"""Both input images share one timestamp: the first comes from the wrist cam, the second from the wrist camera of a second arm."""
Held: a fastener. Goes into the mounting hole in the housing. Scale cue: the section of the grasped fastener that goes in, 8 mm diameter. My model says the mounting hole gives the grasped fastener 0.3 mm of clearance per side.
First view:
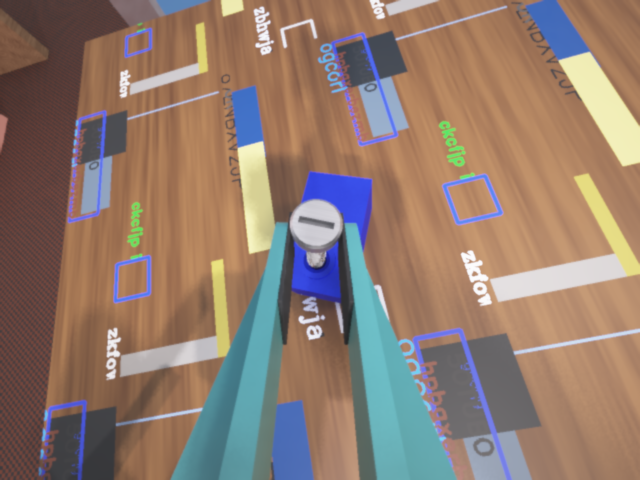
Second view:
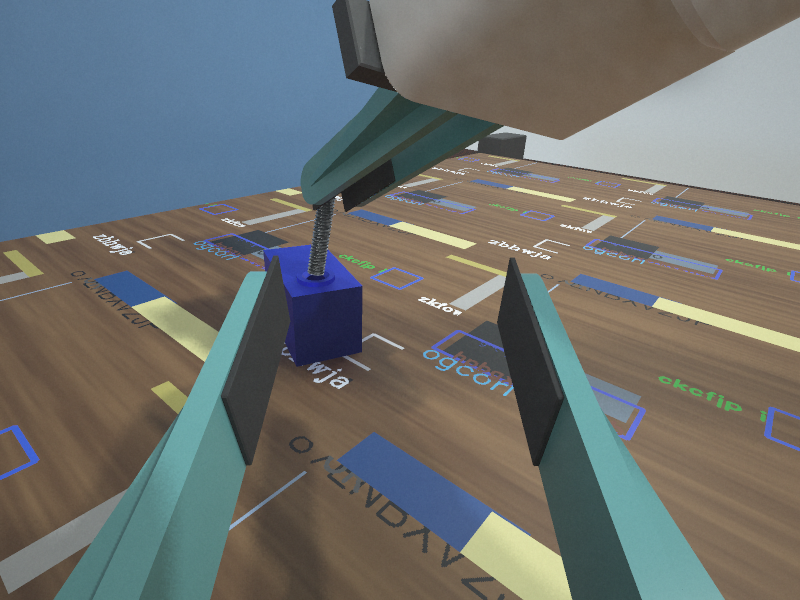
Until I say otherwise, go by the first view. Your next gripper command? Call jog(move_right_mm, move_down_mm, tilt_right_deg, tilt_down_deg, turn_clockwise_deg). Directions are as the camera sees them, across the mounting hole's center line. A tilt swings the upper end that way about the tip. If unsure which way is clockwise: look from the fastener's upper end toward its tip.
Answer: jog(0.0, 0.0, -10, -2, 0)
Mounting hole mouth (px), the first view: (316,259)
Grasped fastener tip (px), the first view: (316,259)
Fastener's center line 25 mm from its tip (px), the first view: (316,245)
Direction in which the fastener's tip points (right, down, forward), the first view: [-0.01, 0.27, 0.96]
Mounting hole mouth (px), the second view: (315,274)
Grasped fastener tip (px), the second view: (315,273)
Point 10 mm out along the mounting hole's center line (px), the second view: (314,254)
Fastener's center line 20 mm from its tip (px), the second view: (321,231)
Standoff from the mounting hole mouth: 1 mm
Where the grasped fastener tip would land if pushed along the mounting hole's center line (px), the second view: (315,274)
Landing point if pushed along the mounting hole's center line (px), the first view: (316,259)
